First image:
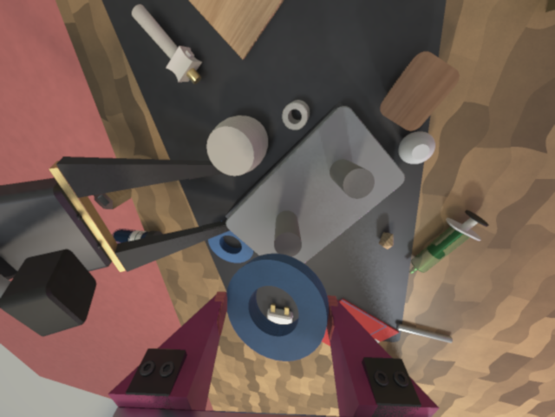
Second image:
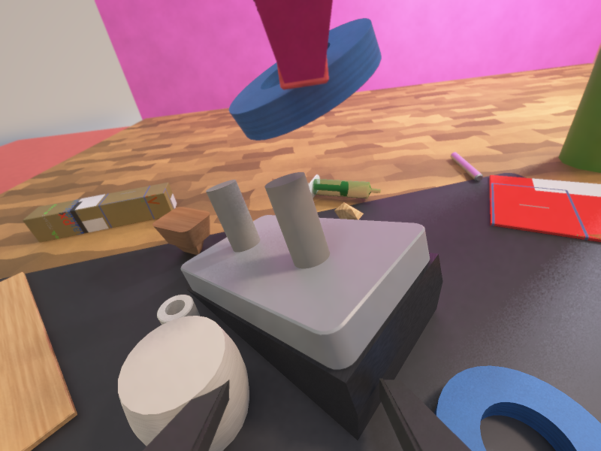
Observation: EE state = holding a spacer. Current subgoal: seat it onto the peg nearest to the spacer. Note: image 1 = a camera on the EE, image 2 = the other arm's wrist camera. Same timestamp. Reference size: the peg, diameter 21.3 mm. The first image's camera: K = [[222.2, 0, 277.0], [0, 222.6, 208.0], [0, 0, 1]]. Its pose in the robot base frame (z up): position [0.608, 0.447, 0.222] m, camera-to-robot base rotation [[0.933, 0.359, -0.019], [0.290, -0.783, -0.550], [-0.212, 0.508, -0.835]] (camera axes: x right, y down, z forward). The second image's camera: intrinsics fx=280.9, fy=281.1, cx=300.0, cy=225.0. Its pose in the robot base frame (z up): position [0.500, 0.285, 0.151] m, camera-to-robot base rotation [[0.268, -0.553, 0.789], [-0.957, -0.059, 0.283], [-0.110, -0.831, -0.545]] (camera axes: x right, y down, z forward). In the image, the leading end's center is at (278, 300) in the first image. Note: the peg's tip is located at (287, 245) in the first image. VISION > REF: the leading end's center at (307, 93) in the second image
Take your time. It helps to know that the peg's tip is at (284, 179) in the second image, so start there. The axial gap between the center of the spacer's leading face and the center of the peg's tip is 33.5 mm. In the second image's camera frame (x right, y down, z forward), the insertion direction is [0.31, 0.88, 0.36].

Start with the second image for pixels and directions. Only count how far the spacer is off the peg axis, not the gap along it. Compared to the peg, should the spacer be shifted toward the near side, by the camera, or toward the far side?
Toward the far side, 7.2 mm.
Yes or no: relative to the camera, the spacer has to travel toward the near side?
No
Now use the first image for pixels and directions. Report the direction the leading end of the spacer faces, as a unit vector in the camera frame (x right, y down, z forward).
[0.31, -0.13, 0.94]
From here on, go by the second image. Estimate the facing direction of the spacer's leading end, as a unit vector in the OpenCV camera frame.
[0.48, 0.66, 0.59]
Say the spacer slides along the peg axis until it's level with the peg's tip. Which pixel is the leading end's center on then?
(328, 168)
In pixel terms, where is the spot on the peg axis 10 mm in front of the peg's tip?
(277, 160)
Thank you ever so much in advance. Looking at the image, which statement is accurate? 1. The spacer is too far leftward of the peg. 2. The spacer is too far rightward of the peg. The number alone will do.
2
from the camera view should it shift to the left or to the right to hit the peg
to the left
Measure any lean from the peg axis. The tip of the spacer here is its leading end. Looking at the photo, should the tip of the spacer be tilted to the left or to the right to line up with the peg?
To the left.
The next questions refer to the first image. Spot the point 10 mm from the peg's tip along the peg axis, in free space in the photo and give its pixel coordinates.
(288, 252)
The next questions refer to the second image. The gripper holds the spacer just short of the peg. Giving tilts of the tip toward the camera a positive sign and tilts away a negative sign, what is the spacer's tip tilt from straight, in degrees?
-17°
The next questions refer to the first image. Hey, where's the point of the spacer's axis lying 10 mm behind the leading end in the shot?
(273, 309)
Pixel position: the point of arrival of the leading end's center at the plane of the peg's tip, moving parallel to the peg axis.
(279, 270)
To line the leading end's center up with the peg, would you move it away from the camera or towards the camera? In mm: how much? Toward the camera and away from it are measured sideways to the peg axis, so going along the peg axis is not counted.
Towards, 22.4 mm
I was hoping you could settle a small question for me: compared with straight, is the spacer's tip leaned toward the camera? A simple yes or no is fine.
No
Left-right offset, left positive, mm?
6.8 mm
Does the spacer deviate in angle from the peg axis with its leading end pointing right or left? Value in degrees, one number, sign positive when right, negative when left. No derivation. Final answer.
17
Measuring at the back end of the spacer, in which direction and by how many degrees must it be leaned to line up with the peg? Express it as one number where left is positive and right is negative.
-17°
